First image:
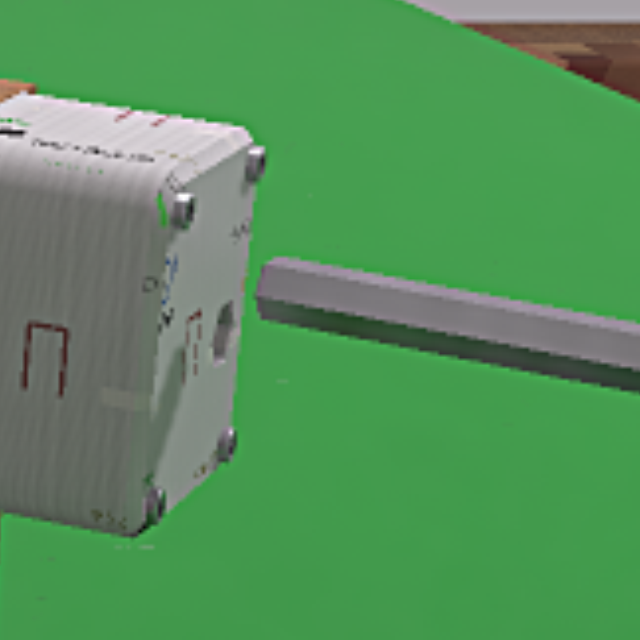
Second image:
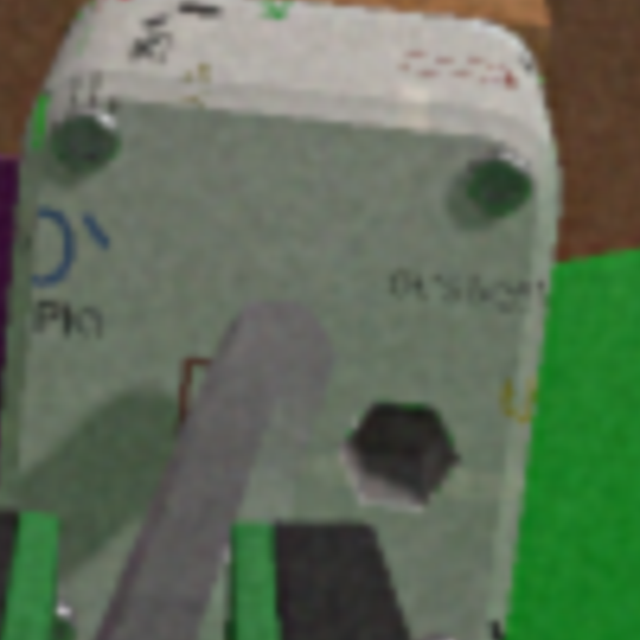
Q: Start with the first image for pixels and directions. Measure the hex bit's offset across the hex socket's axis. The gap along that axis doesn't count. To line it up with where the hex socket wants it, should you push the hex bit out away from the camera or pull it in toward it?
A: Push out

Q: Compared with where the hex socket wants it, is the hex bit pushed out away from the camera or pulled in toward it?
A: Pulled in

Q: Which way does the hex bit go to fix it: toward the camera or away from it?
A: Away from the camera, 13.8 mm.

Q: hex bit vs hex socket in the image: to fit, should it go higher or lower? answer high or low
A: low

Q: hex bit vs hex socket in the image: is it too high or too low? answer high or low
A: high

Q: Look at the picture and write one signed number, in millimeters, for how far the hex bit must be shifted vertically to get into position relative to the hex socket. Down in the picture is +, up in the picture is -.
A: +7.8 mm

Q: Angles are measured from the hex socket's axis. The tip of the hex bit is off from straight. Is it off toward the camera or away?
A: away

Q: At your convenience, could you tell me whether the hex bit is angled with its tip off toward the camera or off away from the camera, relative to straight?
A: Away

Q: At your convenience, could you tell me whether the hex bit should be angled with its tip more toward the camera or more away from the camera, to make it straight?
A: Toward
